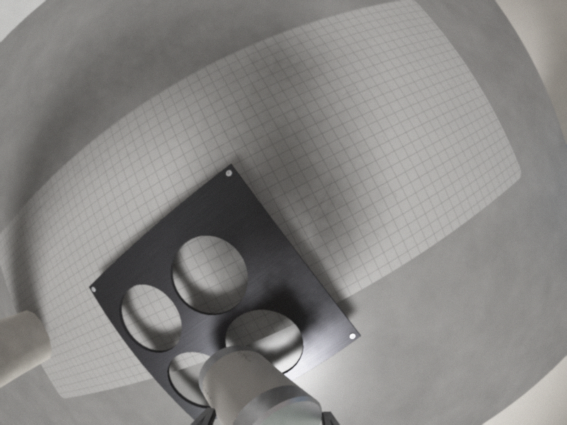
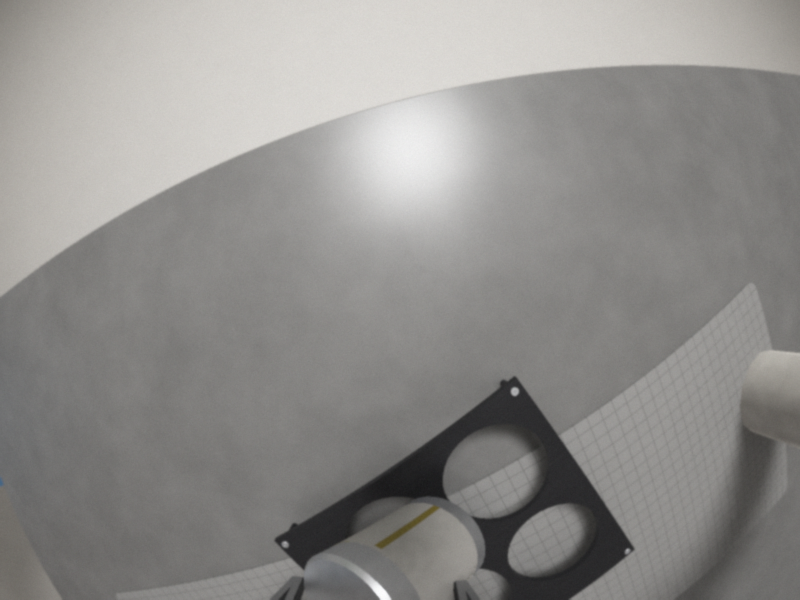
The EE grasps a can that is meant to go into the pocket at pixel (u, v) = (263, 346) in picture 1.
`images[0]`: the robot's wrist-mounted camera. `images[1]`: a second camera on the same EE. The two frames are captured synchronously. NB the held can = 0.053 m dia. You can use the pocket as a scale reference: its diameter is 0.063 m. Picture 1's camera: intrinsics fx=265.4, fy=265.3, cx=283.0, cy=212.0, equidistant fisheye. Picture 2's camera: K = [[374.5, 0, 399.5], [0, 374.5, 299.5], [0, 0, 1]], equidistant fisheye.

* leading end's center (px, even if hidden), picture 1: (231, 374)
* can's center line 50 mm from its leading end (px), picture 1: (266, 413)
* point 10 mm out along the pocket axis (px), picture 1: (262, 352)
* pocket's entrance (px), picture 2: (398, 540)
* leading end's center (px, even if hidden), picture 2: (440, 539)
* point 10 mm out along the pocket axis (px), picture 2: (398, 550)
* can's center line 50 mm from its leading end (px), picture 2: (381, 586)
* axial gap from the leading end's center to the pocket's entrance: 21.1 mm
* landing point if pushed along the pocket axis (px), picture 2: (437, 519)
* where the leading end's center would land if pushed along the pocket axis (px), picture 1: (236, 360)
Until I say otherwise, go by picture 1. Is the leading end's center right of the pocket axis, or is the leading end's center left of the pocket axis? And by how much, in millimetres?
left, 17.4 mm
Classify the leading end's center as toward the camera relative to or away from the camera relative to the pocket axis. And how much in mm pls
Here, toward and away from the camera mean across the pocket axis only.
away, 20.7 mm
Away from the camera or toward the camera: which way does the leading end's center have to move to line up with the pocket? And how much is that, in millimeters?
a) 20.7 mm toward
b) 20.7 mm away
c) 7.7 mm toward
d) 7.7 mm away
a
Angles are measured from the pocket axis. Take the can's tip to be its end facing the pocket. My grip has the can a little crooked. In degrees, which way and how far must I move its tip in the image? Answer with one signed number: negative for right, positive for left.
-34°
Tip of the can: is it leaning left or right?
Left.
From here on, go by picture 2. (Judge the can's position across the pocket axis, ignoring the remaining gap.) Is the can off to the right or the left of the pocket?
It's off to the right.
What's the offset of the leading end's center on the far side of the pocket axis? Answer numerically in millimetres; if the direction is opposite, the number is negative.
-14.2
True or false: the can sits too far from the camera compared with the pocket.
False
